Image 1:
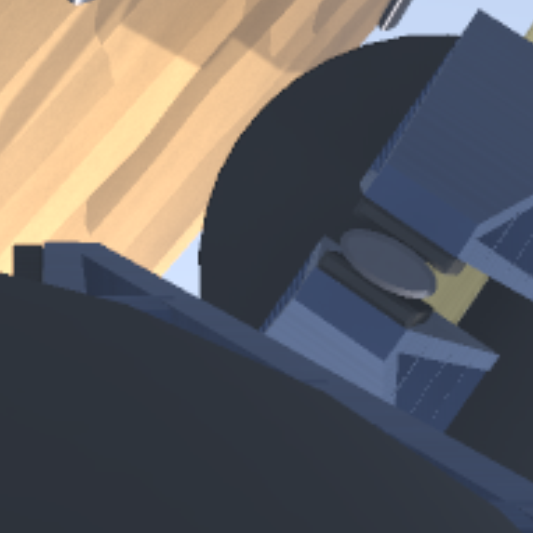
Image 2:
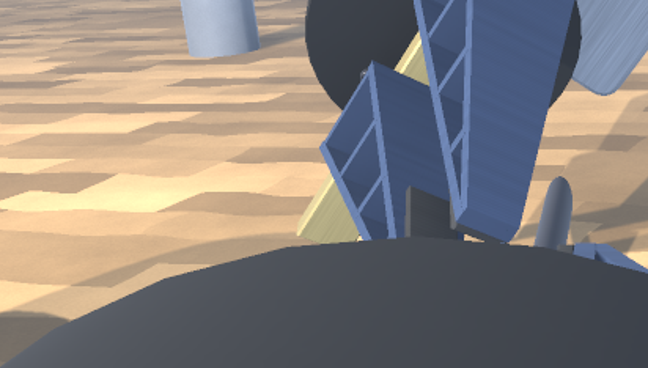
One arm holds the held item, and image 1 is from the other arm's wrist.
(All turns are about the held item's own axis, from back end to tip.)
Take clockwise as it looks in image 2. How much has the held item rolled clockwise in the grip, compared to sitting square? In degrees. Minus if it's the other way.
4
